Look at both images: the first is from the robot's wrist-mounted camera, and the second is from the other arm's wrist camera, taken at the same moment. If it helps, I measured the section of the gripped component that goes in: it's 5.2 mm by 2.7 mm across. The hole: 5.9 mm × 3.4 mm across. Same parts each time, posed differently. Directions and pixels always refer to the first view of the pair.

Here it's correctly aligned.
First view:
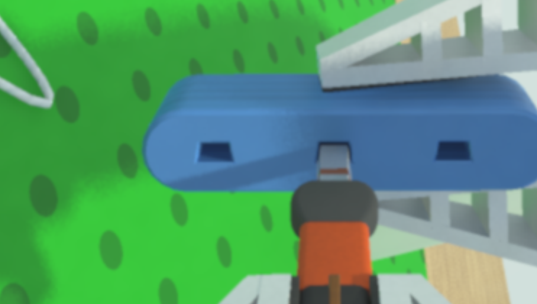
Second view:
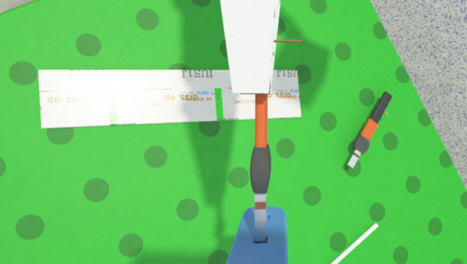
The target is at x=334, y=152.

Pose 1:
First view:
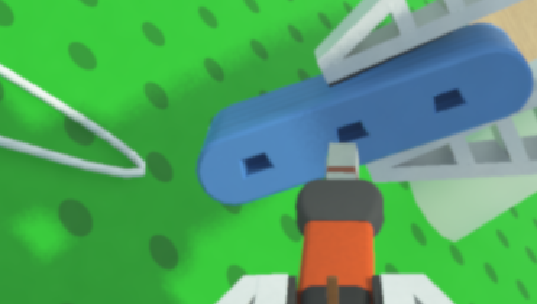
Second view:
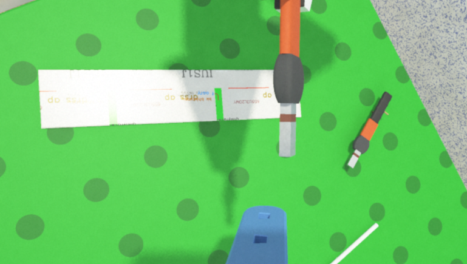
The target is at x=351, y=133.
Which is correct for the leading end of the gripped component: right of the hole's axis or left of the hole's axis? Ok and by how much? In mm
Left, 2 mm
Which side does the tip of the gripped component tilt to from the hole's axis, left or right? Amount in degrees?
Right, 2°
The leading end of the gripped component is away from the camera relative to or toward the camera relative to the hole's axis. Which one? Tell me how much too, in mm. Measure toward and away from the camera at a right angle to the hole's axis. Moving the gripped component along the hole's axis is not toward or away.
Toward, 7 mm
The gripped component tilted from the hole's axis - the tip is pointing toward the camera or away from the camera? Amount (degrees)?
0°
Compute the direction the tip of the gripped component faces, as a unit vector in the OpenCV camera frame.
[0.02, -0.24, 0.97]
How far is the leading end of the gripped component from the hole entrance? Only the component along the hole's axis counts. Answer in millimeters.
23 mm

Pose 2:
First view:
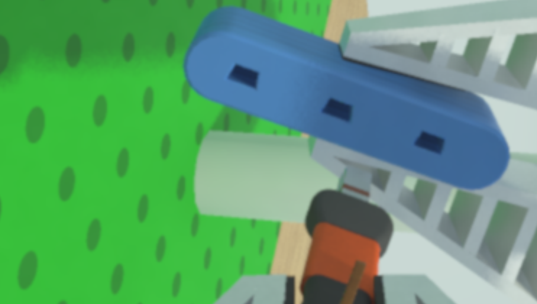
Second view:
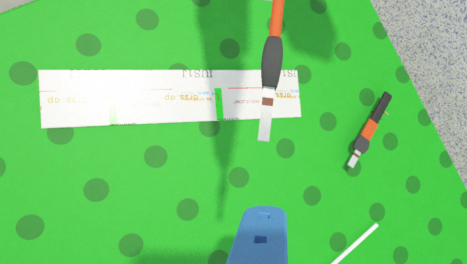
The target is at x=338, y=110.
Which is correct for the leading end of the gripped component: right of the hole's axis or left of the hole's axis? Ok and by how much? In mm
Right, 3 mm
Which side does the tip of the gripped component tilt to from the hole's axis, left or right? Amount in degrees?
Right, 5°
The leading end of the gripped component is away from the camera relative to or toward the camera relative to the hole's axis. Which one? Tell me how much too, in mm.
0 mm
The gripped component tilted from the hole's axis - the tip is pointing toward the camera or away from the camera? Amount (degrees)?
Away, 8°
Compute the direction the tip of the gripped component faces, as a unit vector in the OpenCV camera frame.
[0.08, -0.13, 0.99]
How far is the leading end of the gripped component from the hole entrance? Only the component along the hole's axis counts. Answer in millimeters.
26 mm

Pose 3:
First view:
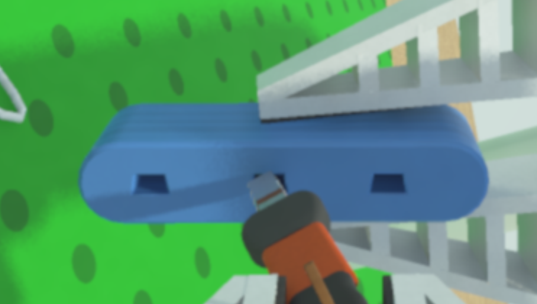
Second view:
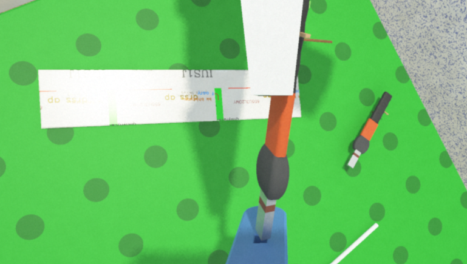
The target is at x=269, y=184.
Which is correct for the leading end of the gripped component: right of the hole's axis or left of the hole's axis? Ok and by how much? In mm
Left, 1 mm
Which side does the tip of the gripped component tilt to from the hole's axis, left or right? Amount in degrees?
Left, 13°
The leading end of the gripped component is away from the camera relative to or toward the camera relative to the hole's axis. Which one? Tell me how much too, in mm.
0 mm
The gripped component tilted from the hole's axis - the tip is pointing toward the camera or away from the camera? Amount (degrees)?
Away, 10°
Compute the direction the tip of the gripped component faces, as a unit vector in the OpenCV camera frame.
[-0.26, -0.11, 0.96]
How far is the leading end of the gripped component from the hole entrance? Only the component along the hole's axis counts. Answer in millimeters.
1 mm
